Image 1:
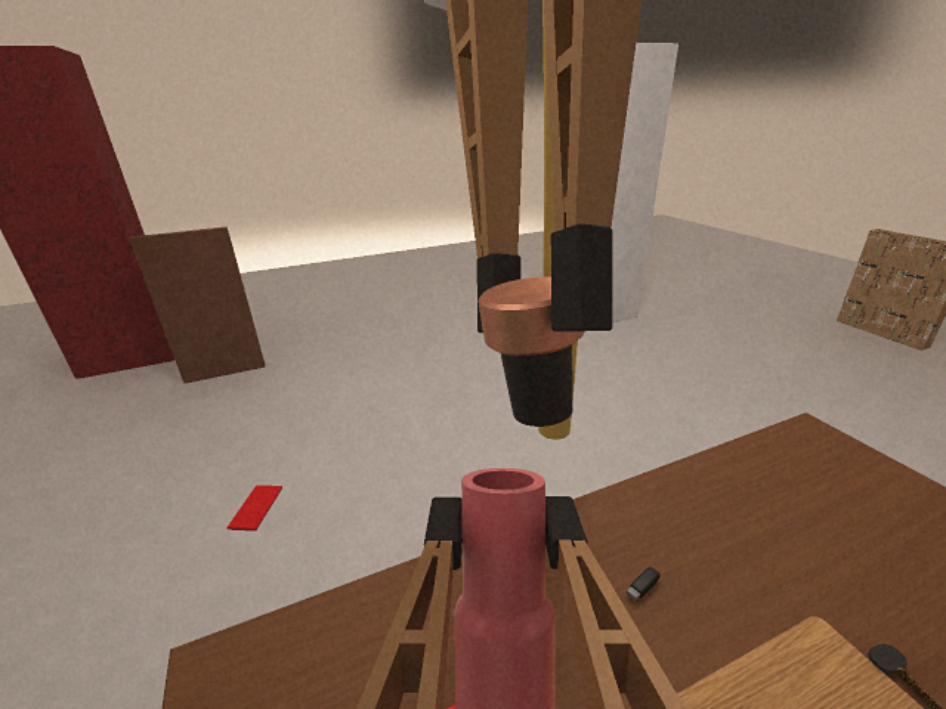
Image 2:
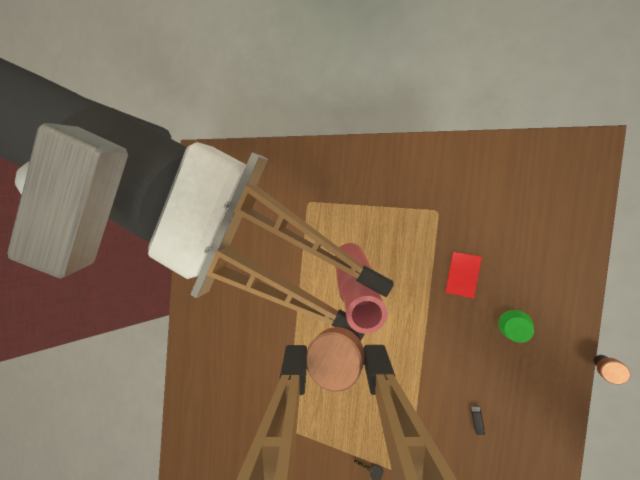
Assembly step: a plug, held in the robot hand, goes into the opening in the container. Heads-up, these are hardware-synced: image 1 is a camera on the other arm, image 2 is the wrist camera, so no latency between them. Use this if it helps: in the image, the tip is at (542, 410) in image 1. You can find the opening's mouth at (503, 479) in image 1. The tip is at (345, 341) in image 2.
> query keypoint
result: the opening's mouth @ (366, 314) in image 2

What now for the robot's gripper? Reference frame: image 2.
Tilt the plug's back end 10° right and 19° to the far side, pivoting on its tip. Move the plug 15.2 mm right and 1.4 mm to the near side. Then slide it straight in.

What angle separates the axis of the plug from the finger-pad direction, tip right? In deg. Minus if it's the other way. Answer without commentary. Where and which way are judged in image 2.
14

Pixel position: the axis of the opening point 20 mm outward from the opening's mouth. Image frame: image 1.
(502, 414)

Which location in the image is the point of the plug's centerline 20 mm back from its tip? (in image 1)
(535, 344)

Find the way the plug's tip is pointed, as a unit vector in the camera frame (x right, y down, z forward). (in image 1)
[0.15, 0.91, 0.37]

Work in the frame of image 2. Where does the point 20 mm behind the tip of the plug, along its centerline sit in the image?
(339, 352)

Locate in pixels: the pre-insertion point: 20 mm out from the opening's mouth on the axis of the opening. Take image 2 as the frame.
(371, 331)

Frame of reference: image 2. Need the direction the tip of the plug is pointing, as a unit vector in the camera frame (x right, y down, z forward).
[0.25, 0.05, 0.97]

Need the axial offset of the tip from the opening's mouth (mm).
22.7

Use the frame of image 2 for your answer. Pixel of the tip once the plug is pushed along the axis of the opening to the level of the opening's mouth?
(343, 321)

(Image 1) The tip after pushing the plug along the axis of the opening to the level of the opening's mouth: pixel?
(543, 491)

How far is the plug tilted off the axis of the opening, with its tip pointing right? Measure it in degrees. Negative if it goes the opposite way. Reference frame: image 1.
6

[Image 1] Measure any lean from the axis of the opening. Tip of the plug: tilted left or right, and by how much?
Right by 6°
